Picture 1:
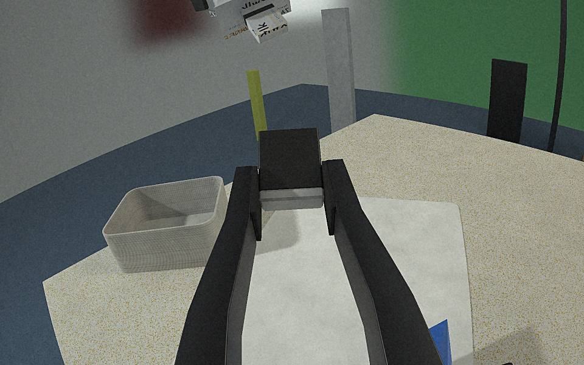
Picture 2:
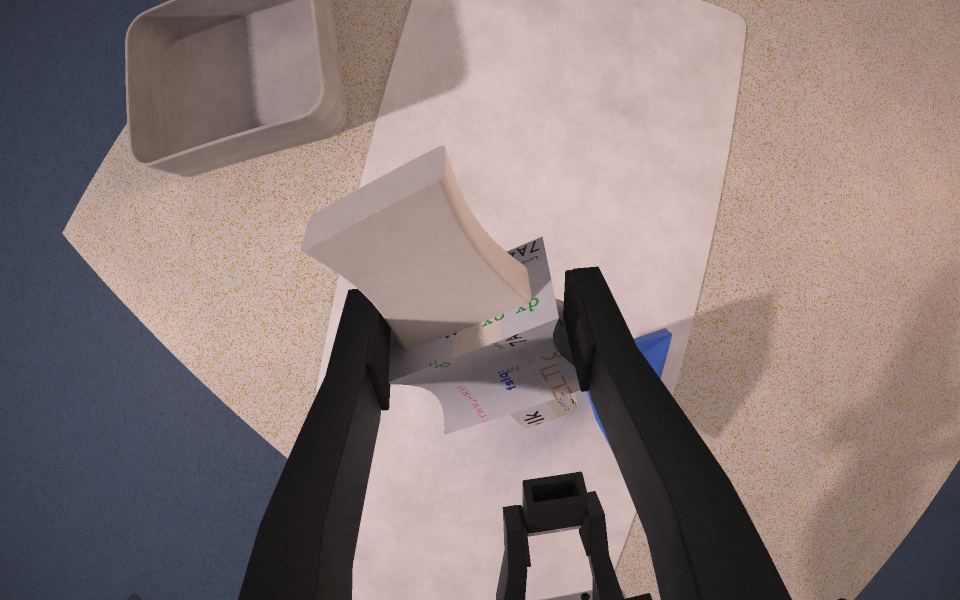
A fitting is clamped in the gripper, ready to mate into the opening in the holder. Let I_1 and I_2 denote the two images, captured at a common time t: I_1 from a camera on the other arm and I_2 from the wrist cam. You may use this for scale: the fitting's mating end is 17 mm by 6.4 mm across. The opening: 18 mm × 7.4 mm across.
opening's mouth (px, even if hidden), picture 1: (288, 137)
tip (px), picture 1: (273, 33)
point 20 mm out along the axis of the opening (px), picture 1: (287, 98)
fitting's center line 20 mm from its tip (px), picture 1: (257, 12)
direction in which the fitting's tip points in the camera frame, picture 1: [0.47, 0.82, -0.33]
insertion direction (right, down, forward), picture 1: [0.05, 0.93, -0.37]
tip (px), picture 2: (549, 410)
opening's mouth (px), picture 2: (555, 490)
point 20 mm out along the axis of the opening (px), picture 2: (558, 466)
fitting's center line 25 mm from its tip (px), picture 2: (512, 367)
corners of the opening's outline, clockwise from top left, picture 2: (530, 485), (576, 478), (580, 495), (533, 502)
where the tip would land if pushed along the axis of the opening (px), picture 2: (542, 499)
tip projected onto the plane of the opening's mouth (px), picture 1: (275, 134)

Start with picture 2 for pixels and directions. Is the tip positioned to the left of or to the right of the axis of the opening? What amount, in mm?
4.3 mm left

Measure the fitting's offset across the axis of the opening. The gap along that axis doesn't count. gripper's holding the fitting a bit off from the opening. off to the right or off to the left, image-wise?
to the left

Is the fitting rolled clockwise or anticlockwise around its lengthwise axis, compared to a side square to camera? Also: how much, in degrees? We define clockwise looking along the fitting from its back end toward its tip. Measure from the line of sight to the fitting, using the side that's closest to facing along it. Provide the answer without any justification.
27° clockwise

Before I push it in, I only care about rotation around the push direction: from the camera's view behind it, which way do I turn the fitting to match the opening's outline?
Counterclockwise

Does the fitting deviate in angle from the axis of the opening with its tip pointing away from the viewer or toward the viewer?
away

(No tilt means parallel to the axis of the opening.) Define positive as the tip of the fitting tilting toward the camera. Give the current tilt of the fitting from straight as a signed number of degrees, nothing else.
-8

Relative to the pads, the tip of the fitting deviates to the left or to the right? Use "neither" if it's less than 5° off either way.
right

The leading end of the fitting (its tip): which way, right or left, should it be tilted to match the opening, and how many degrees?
Left, 24°

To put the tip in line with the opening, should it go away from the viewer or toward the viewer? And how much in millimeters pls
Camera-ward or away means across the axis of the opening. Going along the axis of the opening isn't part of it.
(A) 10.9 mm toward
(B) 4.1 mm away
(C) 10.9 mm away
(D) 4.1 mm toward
B

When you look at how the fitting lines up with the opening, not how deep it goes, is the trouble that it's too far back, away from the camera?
No
